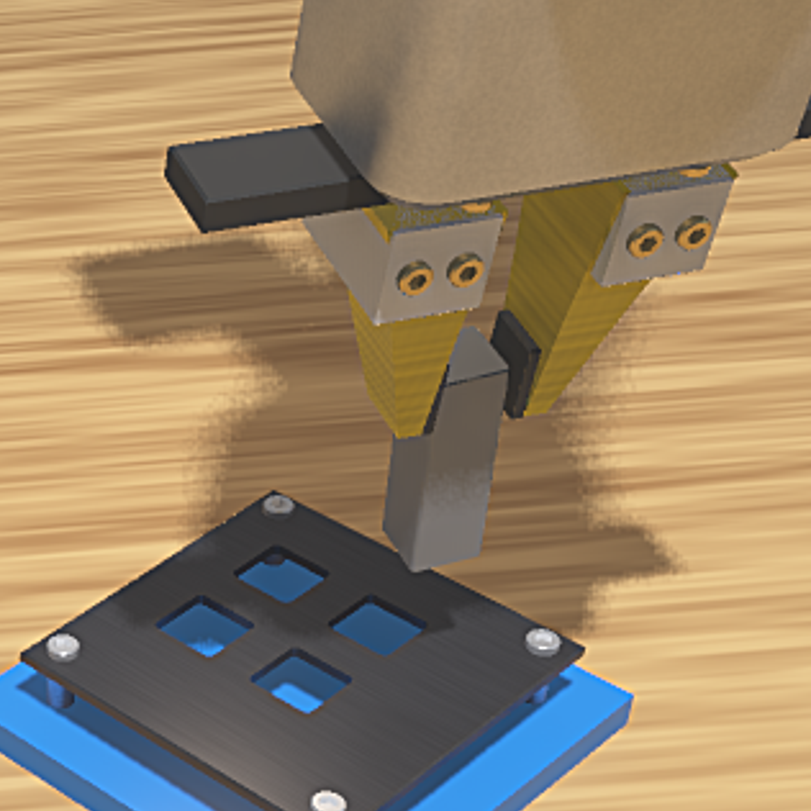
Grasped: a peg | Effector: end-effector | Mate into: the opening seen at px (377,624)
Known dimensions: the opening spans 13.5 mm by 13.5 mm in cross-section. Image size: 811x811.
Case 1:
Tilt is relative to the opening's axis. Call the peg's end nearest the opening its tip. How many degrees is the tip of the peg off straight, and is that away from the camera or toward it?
6°, away from the camera
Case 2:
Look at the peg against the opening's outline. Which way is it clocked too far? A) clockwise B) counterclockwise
A
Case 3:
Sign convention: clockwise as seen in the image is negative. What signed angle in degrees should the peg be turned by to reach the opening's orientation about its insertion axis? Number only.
28
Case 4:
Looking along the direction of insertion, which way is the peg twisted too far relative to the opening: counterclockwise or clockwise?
clockwise
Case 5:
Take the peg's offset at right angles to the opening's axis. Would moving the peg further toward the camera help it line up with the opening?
No
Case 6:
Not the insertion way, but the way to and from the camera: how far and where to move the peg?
3.8 mm farther from the camera
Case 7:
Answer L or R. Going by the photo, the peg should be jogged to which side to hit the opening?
L
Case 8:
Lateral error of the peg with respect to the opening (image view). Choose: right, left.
Right
